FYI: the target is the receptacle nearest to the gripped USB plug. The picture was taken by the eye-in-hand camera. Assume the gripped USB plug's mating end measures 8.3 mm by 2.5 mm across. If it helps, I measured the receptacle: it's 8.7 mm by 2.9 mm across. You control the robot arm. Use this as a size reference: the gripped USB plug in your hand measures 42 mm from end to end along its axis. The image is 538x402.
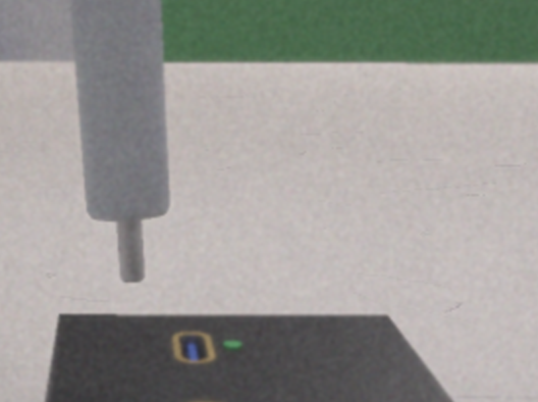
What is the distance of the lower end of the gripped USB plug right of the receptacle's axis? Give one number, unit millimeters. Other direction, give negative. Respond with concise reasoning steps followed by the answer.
Tip at (132, 272), receptacle at (193, 347)
Gap along the axis ≈ 9.0 mm
Pushed straight in, it lands at (131, 353)
Its miss has a component of 61.5 px left
Scale that way ≈ 9.23 px/mm
Offset = 61.5 / 9.23 = 6.7 mm
So: -6.7
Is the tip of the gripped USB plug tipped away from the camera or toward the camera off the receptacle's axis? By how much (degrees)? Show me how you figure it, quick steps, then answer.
If it were straight, the gripped USB plug would be seen about 74° from end-on
It's seen about 74° from end-on
Its back end leans 74 - 74 = 0°
So: 0°
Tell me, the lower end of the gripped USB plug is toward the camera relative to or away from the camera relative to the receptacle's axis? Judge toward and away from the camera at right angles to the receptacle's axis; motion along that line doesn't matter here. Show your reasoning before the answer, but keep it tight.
Tip at (132, 272), receptacle at (193, 347)
Gap along the axis ≈ 9.0 mm
Pushed straight in, it lands at (131, 353)
Its miss has a component of 7.4 px toward the camera
Scale that way ≈ 3.11 px/mm
Offset = 7.4 / 3.11 = 2.4 mm
So: toward
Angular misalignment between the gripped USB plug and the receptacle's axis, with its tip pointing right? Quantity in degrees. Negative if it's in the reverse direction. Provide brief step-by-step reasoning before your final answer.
Tip at (132, 272)
20 mm back along its center line: (119, 71)
If it were straight, that would be at (133, 70)
The difference has a component of 14.1 px left
At about 10.34 px/mm, that's 14.1 / 10.34 = 1.4 mm
Its back end leans asin(1.4 / 20) = 4° that way, so its tip points right
So: 4
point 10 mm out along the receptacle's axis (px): (196, 257)
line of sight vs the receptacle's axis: 71°
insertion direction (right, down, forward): [0.00, 0.91, 0.41]
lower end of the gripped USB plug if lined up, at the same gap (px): (195, 266)
